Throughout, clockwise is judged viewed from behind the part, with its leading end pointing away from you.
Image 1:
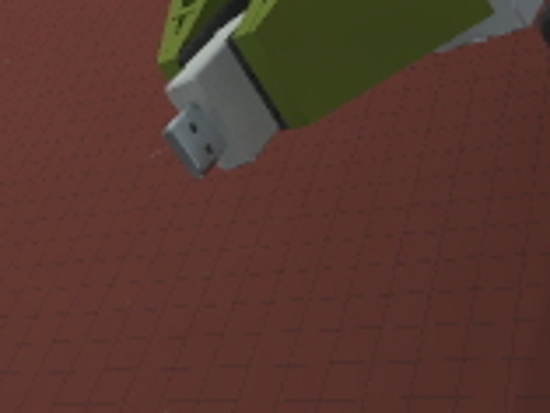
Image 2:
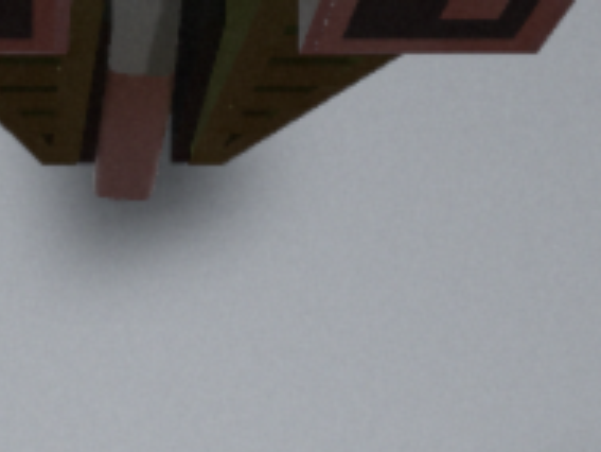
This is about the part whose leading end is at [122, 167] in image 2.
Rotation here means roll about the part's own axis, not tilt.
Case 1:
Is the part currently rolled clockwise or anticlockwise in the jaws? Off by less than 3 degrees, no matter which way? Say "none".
clockwise
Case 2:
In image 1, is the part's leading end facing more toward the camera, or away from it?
toward
